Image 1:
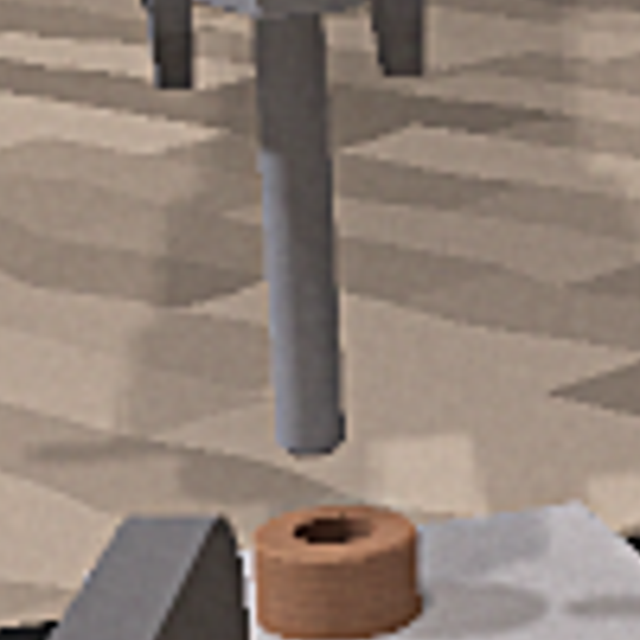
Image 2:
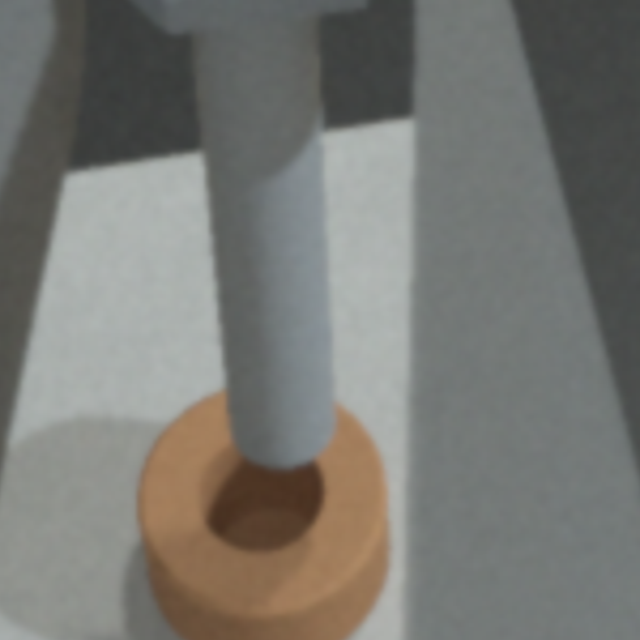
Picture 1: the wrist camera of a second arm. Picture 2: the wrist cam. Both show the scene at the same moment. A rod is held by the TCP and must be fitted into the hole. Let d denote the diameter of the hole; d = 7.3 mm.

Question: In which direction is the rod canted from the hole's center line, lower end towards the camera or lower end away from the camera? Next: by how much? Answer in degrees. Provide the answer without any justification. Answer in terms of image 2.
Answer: 7 degrees towards

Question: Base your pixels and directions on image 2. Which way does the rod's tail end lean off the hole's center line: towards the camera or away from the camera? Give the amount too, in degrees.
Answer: 7 degrees away
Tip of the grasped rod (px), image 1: (311, 447)
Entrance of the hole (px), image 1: (334, 530)
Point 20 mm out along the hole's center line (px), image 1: (322, 307)
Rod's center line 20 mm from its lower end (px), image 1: (299, 229)
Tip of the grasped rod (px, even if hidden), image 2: (282, 429)
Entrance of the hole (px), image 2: (261, 492)
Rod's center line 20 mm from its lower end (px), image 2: (266, 198)
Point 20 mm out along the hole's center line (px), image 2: (239, 318)
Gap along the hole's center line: 7.7 mm
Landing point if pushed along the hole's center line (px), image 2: (289, 491)
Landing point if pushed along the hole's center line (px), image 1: (316, 531)

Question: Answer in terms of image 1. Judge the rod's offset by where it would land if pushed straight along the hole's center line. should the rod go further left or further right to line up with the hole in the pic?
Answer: further right

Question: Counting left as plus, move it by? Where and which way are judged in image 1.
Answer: -1.6 mm
